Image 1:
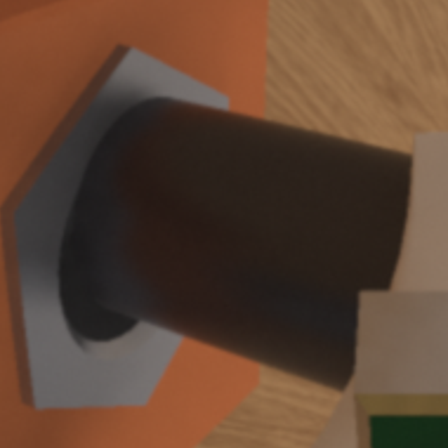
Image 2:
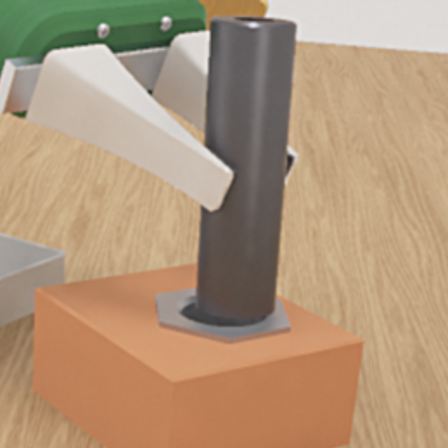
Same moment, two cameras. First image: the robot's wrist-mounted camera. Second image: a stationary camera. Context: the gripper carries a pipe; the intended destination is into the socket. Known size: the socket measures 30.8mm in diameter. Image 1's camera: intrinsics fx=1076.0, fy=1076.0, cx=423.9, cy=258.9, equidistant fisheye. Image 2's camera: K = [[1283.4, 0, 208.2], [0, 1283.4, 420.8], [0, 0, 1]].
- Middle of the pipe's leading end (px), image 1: [146, 205]
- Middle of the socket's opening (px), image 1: [136, 240]
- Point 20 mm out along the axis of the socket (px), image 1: [259, 276]
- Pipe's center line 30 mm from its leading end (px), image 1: [333, 260]
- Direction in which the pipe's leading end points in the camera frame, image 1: [-0.90, -0.25, 0.36]
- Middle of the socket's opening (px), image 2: [221, 310]
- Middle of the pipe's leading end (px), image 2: [235, 306]
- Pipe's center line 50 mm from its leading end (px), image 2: [243, 174]
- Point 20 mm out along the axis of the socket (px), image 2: [226, 259]
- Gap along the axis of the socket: 1.1 mm
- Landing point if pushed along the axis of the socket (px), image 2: [234, 308]
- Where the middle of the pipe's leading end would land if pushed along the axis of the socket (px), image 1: [140, 203]

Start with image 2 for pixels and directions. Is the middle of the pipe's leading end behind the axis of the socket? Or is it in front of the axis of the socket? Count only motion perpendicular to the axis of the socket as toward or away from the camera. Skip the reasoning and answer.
Behind

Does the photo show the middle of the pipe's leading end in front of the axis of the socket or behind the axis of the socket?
Behind

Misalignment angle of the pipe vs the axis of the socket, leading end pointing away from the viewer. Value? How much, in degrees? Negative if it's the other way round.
-3

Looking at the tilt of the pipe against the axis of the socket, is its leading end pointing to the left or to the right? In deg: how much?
Right, 1 degree

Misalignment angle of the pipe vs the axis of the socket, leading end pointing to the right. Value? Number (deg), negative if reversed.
1

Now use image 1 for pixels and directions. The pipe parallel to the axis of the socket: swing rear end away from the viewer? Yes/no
Yes

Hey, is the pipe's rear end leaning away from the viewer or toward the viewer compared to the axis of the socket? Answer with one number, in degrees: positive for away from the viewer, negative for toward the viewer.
-3
